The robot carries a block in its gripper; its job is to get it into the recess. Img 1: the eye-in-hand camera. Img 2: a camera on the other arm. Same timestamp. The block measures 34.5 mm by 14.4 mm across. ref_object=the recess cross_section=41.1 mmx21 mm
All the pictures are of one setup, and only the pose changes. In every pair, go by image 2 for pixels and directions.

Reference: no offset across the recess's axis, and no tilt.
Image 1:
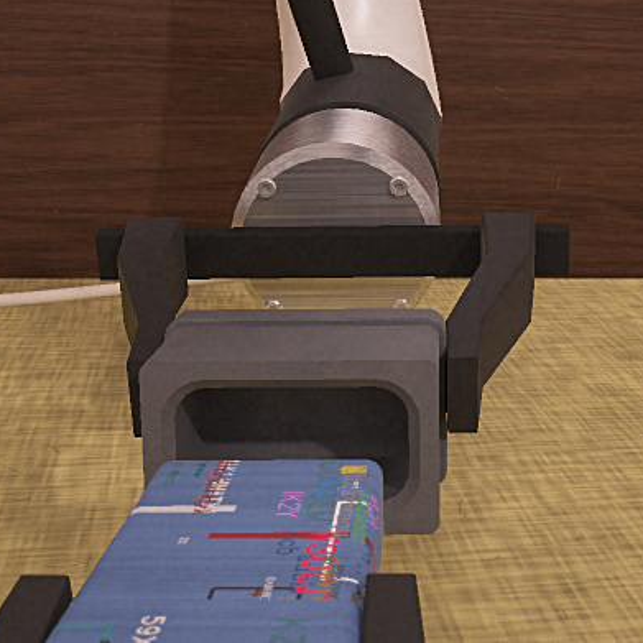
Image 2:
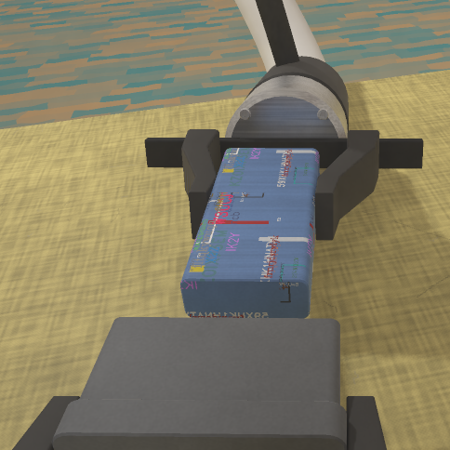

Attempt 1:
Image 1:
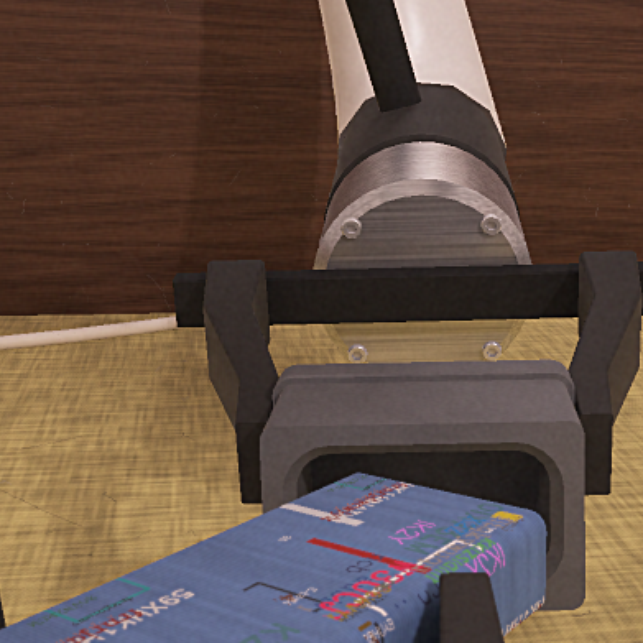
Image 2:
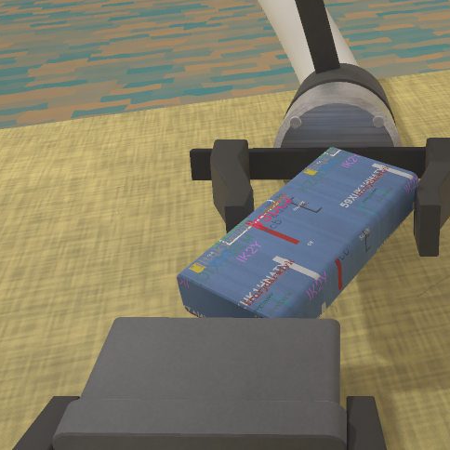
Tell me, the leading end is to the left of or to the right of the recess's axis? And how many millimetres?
left, 3.6 mm

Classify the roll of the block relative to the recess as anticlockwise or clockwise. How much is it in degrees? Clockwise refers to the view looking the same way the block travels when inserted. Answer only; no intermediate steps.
clockwise, 1 degree

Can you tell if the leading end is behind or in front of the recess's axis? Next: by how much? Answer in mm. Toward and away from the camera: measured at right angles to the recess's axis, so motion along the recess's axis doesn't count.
in front, 2.1 mm

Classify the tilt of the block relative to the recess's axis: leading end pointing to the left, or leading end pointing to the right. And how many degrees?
left, 30 degrees
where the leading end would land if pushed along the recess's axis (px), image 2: (218, 357)

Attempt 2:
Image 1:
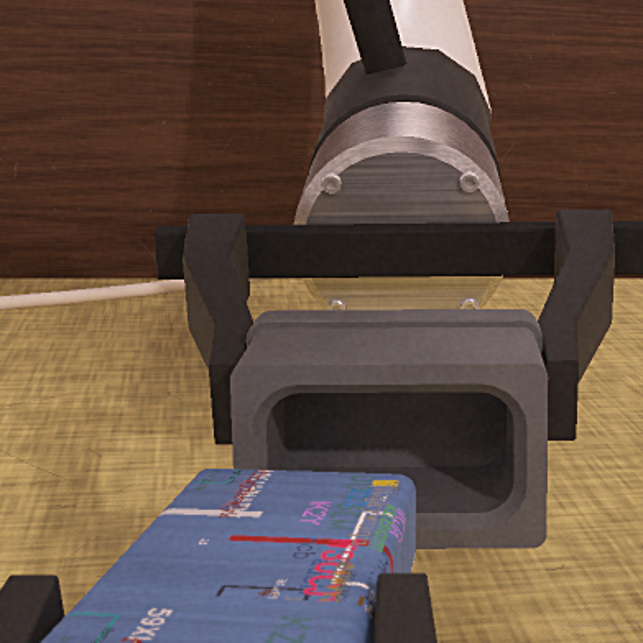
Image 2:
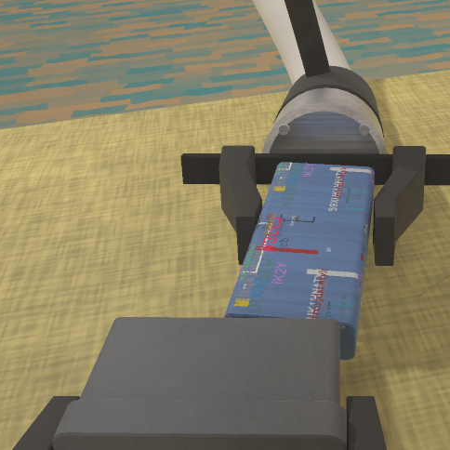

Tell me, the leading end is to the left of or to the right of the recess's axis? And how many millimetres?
right, 13.1 mm

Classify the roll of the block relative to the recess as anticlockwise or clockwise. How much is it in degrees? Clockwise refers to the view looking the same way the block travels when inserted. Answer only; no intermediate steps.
0 degrees

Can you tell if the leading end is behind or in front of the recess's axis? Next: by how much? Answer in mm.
behind, 1.8 mm

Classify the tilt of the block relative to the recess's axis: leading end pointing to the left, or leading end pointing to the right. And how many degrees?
left, 5 degrees
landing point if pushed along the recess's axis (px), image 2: (285, 377)
